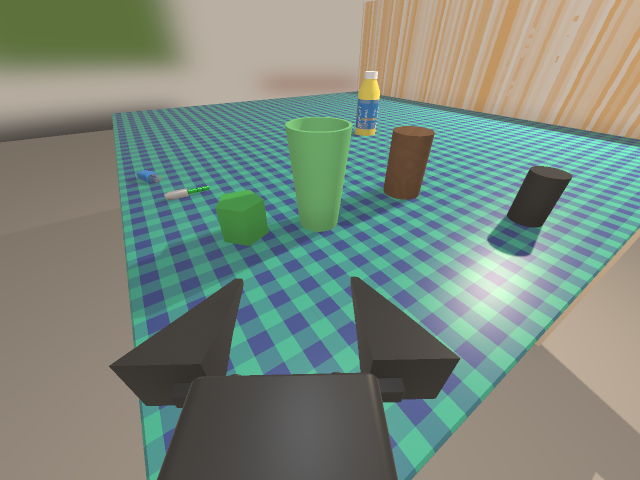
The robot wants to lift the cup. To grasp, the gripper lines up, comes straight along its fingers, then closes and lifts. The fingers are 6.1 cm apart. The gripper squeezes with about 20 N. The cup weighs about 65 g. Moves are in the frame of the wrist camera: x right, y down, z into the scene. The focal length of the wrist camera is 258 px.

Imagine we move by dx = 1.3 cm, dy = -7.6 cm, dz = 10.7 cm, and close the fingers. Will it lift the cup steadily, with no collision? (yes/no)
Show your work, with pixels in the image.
Open fingertips: (289, 186) and (351, 185)
Their height above the table: 6.5 cm
Way in: clear.
Between the pads: nothing. They close 0.9 cm short of it.
Answer: no

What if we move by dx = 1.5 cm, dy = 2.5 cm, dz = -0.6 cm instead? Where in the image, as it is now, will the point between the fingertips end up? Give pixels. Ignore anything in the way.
(323, 328)

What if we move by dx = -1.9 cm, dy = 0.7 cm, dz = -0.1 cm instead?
(262, 292)

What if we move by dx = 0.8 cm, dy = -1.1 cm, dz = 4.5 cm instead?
(312, 255)

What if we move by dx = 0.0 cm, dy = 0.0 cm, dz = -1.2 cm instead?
(295, 283)

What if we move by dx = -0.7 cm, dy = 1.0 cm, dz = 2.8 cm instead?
(290, 289)

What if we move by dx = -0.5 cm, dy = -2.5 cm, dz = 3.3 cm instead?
(294, 236)

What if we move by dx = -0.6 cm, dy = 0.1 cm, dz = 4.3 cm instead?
(294, 272)

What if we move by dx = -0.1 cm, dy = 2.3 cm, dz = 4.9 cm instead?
(301, 300)
